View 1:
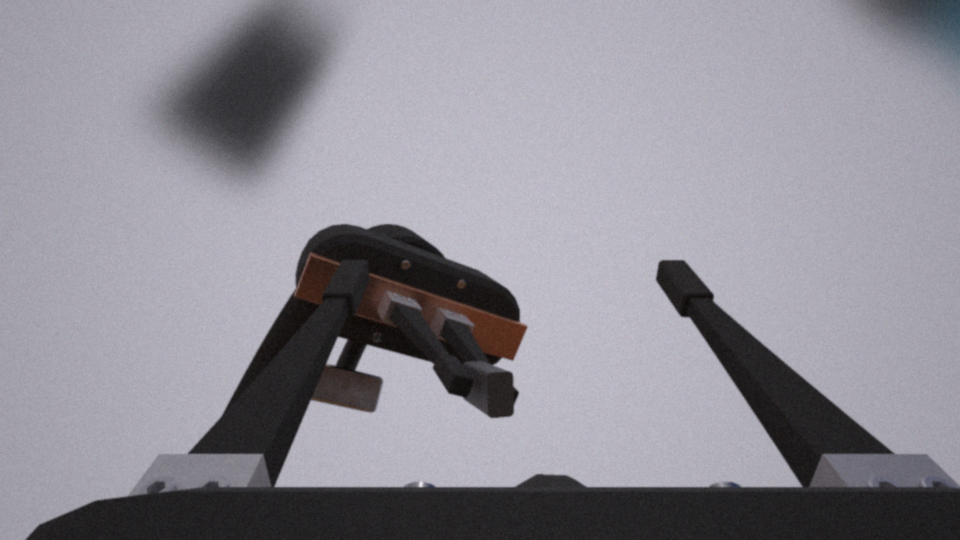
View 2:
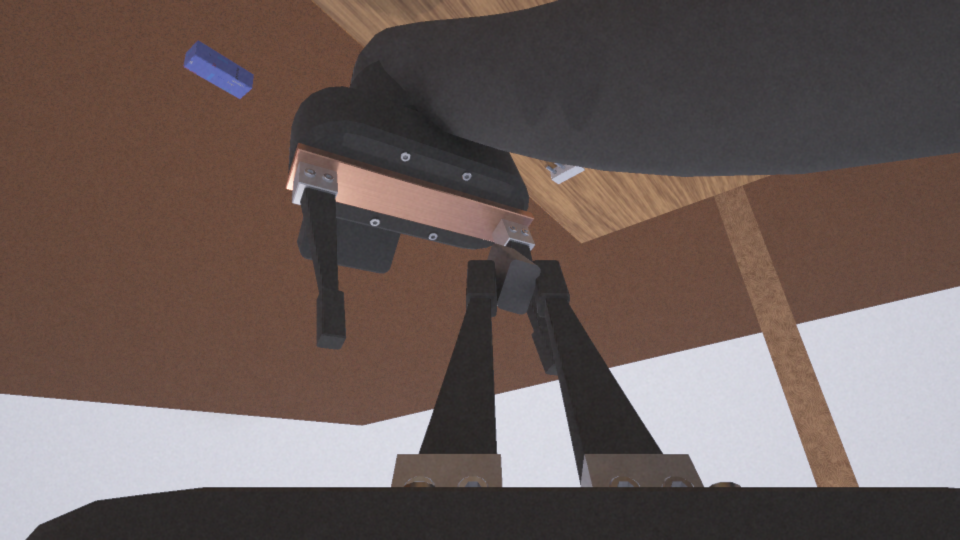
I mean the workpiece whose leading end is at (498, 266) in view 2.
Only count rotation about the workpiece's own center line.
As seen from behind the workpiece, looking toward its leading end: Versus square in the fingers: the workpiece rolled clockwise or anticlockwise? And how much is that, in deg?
Clockwise, 18°
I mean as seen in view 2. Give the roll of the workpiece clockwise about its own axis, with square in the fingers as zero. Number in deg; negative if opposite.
+18
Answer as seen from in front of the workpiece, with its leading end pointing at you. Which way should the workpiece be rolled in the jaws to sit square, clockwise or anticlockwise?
Clockwise
